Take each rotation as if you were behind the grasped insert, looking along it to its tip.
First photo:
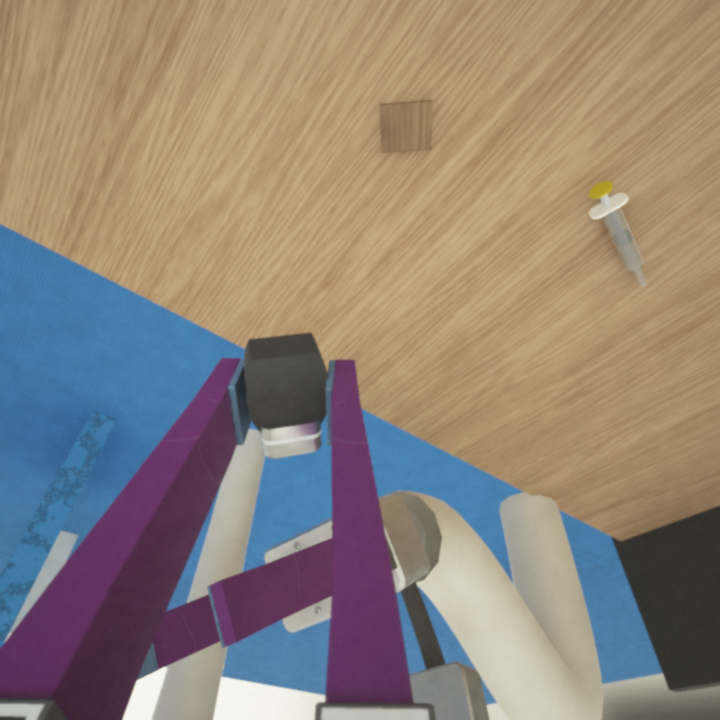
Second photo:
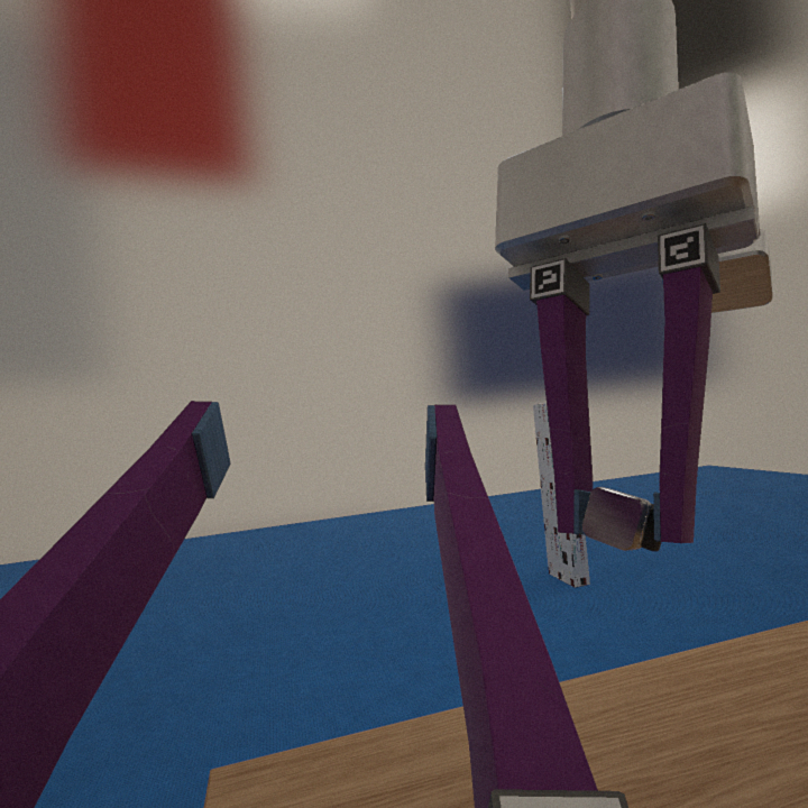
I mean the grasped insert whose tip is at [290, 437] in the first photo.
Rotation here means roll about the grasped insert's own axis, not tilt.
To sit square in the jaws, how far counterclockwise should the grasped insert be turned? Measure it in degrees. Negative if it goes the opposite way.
-15

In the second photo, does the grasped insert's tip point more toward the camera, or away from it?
Toward

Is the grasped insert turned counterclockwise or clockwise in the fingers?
Counterclockwise
